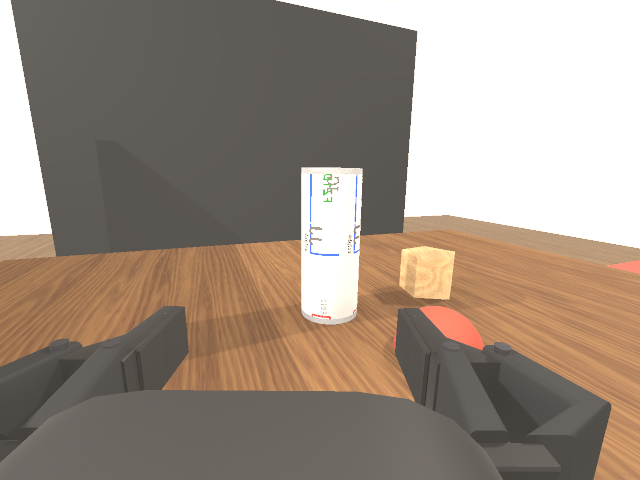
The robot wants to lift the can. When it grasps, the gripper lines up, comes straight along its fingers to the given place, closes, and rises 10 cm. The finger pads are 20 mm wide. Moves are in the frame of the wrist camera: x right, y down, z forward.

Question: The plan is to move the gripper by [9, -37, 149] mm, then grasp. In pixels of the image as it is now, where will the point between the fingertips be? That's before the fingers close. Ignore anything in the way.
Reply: [317, 239]

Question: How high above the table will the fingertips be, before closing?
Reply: 71 mm

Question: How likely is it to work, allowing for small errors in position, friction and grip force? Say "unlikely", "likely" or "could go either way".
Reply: could go either way

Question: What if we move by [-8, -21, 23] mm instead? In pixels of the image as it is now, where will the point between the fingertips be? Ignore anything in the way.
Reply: [278, 273]

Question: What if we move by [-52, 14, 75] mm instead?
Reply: [222, 317]
